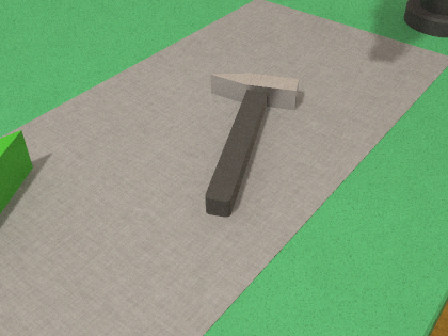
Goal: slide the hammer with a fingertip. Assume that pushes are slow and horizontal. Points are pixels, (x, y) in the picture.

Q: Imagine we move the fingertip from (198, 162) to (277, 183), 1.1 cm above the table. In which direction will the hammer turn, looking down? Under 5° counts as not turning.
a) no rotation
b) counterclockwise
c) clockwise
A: b
